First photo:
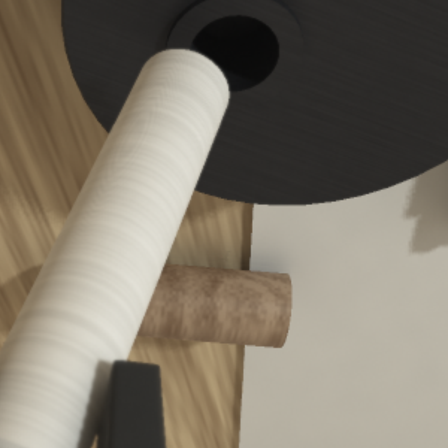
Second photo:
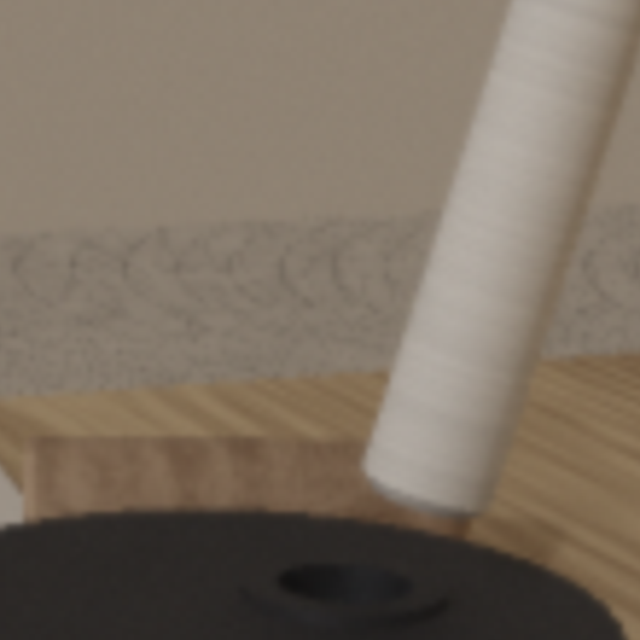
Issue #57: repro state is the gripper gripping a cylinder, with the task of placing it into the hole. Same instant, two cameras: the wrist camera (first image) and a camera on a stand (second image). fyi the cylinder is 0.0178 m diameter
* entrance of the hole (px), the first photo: [233, 55]
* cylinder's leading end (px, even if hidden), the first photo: [186, 84]
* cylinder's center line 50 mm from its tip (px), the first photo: [104, 266]
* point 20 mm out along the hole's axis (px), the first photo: [236, 119]
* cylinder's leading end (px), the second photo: [422, 500]
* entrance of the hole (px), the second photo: [344, 583]
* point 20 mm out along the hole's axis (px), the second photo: [352, 435]
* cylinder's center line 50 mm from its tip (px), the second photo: [538, 140]
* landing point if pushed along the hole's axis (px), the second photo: [417, 585]
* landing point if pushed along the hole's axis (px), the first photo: [186, 47]

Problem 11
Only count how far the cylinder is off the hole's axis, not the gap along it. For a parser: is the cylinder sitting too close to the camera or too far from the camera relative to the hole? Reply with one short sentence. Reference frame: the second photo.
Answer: It is too far from the camera.

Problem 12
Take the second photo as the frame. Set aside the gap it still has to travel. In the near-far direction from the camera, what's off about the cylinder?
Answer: It's too far from the camera.

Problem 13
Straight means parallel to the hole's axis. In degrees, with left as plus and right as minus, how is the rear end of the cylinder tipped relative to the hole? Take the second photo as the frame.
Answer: -15°

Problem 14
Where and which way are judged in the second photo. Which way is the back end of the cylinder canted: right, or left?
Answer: It's canted right.

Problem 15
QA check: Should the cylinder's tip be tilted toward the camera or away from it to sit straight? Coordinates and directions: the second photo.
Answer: The tip should be tilted 3° away from the camera.

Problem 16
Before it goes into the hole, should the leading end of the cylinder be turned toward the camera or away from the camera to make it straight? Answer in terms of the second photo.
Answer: away
